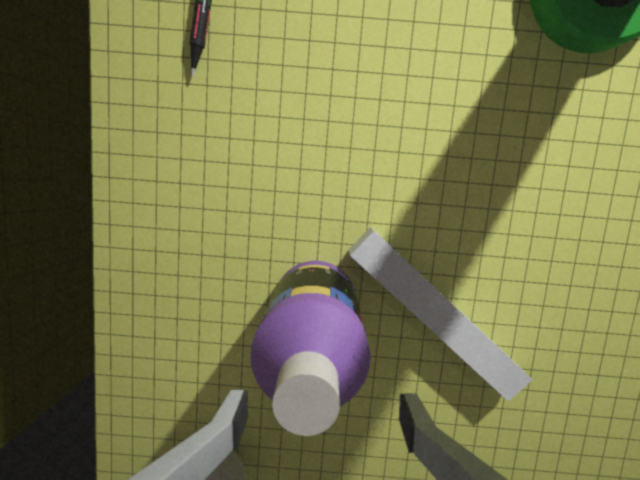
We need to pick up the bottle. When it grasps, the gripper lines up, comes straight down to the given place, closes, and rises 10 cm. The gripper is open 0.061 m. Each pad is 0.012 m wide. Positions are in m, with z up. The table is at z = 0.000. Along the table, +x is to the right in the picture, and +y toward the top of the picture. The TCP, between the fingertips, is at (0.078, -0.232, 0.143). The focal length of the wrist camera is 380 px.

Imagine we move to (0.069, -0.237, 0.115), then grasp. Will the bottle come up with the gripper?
Yes

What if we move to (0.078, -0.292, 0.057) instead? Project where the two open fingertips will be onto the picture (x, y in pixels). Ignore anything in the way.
(277, 410) and (371, 412)

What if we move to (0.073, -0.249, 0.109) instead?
(252, 393) and (374, 396)
